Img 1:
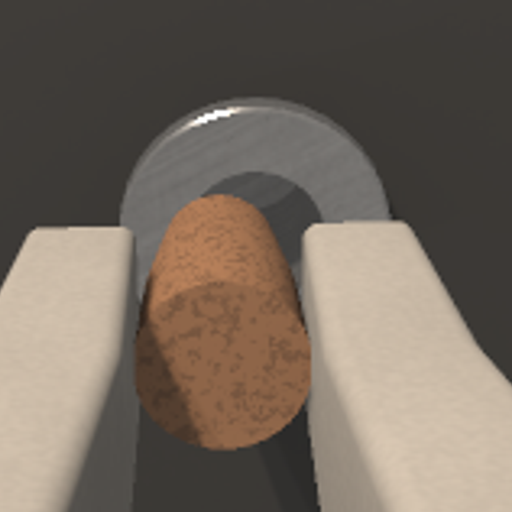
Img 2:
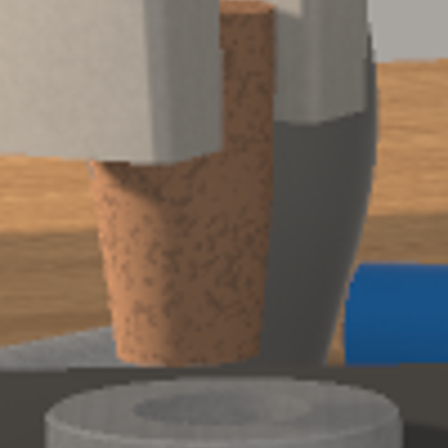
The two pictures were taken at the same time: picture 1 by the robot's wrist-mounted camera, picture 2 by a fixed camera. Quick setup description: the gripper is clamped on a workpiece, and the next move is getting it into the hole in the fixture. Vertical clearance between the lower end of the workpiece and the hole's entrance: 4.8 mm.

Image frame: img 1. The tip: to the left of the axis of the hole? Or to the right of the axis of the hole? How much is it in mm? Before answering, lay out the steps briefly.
Tip at [219, 247], hole at [255, 238]
Gap along the axis ≈ 4.8 mm
Pushed straight in, it lands at [218, 229]
Its miss has a component of 35.8 px to the left
Scale that way ≈ 9.79 px/mm
Offset = 35.8 / 9.79 = 3.7 mm
=> Left, 3.7 mm
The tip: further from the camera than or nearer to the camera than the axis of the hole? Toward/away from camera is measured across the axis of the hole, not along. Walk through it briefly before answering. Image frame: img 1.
Img 1: tip at [219, 247], hole at [255, 238]
Img 2: tip at [188, 354], hole at [222, 408]
Let g be the gap along the axis, d the offset away from img 1's camera, and s the offset to the right in img 1
s ≈ -3.7 mm
In img 1 it looks 0.7 mm out along the axis: 0.38 g + 0.93 d + 0.03 s = 0.7
In img 2 it looks 4.3 mm out along the axis: 0.98 g - 0.08 d + 0.16 s = 4.3
Solving: g = 4.9 mm, d = -1.1 mm
=> Nearer
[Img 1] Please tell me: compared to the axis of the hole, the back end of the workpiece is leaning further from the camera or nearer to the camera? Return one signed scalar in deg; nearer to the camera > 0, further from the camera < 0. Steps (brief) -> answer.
If it were straight, the workpiece would be seen about 22° from end-on
It's seen about 21° from end-on
Its back end leans 22 - 21 = 1° nearer to the camera, so its tip points further from the camera
=> +1
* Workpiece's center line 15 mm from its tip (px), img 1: [221, 308]
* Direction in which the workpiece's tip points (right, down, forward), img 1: [0.01, -0.24, 0.97]
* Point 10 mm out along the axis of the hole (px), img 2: [220, 282]
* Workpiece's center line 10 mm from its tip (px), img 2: [184, 226]
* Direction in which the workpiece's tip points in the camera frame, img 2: [0.03, 0.96, 0.27]
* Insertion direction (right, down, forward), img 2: [0.02, 0.96, 0.28]
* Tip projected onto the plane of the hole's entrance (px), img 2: [189, 415]
